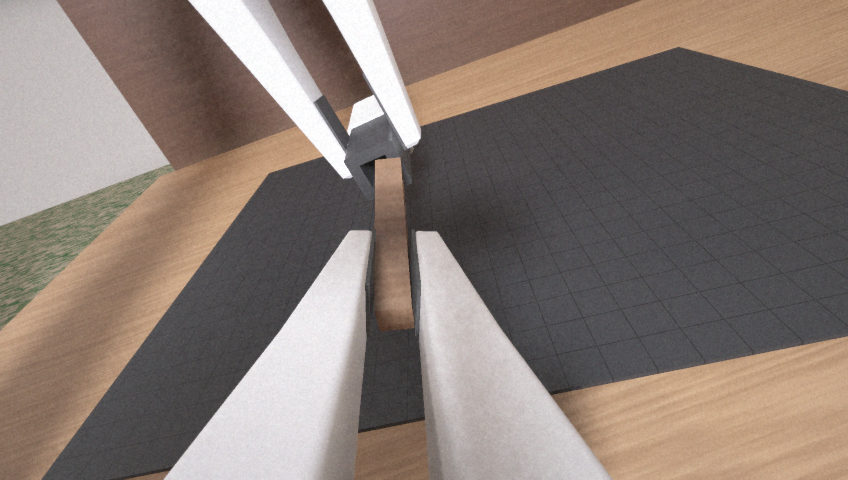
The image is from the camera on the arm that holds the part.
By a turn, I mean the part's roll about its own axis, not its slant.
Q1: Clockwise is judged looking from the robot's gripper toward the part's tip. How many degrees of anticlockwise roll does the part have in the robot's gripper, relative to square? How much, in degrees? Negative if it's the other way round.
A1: 7.5

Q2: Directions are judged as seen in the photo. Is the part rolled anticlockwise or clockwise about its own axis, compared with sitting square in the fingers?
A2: Anticlockwise
